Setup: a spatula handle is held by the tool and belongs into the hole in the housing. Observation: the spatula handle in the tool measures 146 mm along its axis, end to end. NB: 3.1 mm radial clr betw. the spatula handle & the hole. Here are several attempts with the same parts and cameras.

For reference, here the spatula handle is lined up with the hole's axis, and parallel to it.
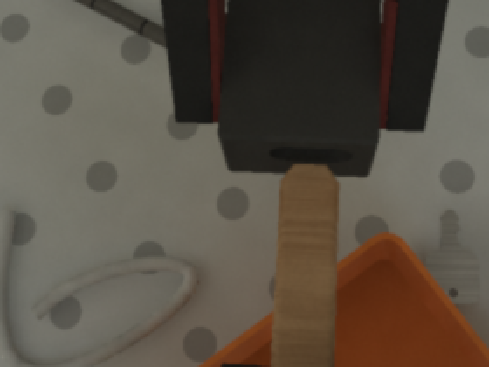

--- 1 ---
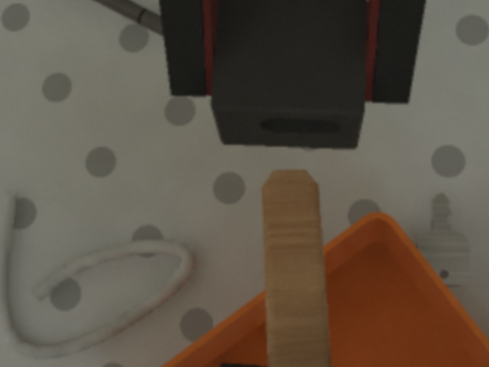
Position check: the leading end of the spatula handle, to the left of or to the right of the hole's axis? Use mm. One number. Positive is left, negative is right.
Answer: 2
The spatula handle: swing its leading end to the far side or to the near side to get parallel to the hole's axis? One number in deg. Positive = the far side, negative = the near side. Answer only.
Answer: -6.1
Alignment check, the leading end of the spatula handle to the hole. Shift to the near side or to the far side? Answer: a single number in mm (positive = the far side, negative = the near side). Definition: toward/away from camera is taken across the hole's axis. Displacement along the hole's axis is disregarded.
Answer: 1
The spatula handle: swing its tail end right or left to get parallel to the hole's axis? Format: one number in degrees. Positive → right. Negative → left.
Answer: -5.4
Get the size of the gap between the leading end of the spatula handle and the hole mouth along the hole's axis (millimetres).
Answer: 12 mm

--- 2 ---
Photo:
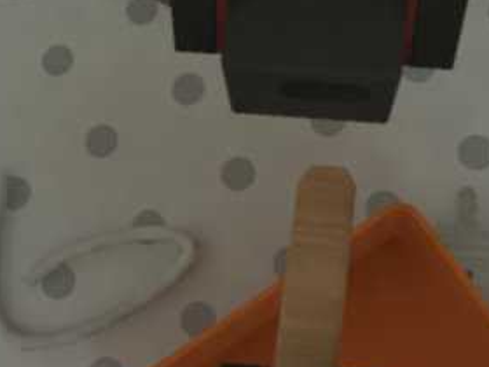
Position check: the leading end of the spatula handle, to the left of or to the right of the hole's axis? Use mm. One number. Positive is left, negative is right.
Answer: -2
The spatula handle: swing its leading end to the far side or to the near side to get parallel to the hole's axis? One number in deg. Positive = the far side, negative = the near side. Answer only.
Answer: 0.1
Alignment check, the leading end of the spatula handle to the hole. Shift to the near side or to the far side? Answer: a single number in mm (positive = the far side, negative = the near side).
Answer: -24
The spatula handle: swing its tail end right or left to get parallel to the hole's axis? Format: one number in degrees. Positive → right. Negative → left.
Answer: 2.7
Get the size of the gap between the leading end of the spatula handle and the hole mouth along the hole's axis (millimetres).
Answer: 9 mm

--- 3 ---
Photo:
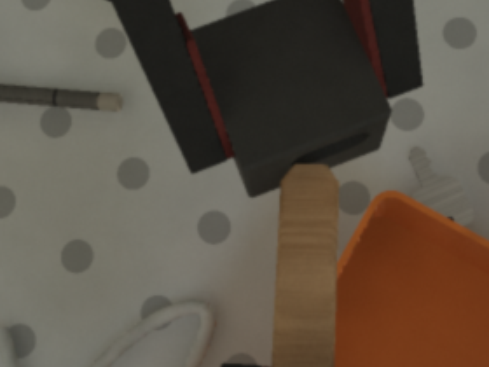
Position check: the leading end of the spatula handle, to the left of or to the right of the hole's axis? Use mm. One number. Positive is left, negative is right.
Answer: 6
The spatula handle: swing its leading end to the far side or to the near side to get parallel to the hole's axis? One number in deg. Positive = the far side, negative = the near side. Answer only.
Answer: -4.8
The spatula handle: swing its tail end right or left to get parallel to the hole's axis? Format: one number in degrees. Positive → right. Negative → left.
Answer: 23.8
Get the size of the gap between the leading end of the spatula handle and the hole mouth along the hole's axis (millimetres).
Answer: 2 mm

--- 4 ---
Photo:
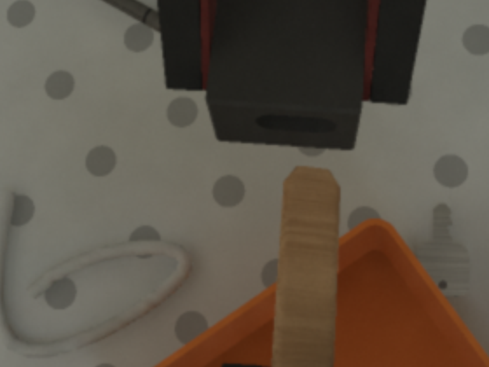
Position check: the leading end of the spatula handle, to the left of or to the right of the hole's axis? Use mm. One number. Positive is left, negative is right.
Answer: -5
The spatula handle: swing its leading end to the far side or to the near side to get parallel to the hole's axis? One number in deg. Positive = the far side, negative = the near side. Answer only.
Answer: -2.5
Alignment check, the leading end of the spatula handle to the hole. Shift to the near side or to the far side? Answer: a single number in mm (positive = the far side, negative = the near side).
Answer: 0
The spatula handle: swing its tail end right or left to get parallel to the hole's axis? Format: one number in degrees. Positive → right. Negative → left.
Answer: -1.1
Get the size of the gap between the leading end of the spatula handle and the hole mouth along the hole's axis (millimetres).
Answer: 11 mm

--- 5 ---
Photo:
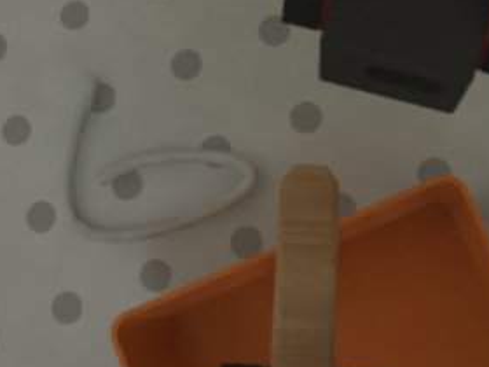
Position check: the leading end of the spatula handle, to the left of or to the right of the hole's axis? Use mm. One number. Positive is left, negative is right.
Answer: 16
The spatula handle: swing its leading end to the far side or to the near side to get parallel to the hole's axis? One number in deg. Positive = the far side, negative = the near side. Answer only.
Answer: -5.1
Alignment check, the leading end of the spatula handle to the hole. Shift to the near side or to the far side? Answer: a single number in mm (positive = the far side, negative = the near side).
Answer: 2
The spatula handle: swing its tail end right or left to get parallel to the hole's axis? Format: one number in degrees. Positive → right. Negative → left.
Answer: -13.2
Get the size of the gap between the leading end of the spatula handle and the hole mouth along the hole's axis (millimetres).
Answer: 27 mm

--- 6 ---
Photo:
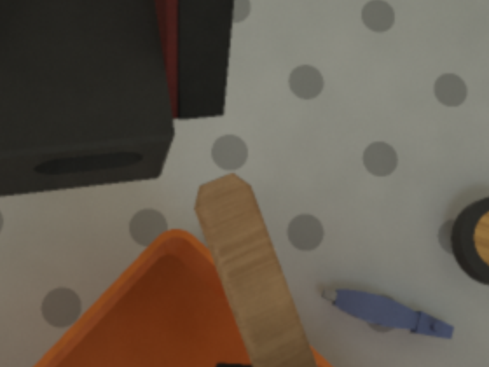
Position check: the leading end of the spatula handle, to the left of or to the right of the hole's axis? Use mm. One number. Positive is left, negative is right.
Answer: -24
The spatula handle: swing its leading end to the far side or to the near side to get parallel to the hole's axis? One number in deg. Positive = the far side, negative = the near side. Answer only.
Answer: 16.4
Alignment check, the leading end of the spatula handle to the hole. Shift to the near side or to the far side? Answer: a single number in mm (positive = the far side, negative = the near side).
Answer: -21
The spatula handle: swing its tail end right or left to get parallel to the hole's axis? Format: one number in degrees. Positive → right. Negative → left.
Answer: -12.1
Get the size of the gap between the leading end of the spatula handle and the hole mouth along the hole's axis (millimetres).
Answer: 1 mm

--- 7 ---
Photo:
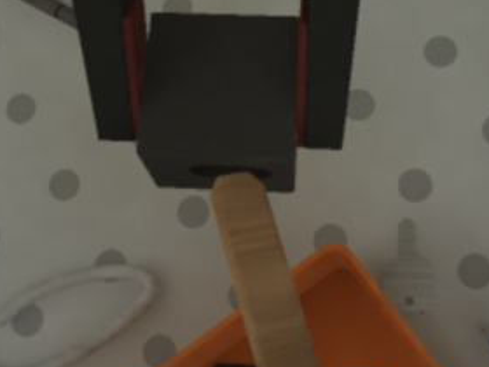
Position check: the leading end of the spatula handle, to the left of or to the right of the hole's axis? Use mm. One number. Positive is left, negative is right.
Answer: 0
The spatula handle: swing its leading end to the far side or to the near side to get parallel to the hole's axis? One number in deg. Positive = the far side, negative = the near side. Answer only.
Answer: -3.2
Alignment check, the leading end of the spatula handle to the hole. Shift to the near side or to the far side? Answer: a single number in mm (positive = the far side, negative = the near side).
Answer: 2
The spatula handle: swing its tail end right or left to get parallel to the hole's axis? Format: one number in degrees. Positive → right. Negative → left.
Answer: -19.1
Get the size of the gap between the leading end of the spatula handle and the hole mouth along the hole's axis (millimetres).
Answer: 1 mm
